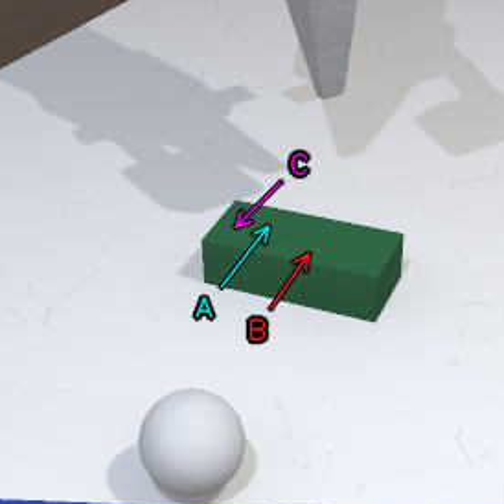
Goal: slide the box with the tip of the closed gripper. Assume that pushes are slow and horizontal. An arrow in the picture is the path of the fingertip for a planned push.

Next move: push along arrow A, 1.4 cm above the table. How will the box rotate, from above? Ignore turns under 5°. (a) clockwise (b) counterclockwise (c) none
a
